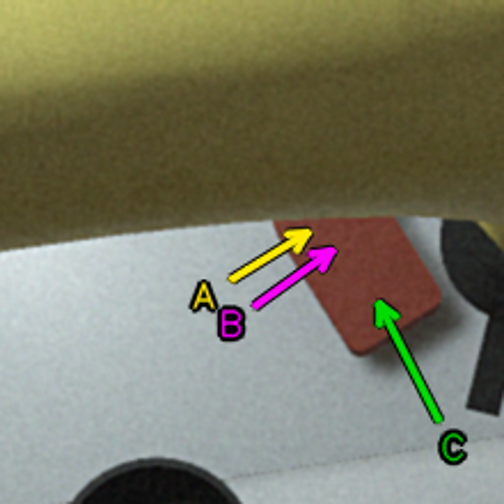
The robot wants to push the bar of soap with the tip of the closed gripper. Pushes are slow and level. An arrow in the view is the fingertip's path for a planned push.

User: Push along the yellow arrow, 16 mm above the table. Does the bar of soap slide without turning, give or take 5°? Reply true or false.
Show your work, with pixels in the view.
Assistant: The push goes from [232, 279] to [307, 232].
In the view, it goes mostly right.
The center of mass is at [357, 262].
The push's line passes above the center of mass.
Pushing right, above the center of mass, turns it clockwise.
Answer: false
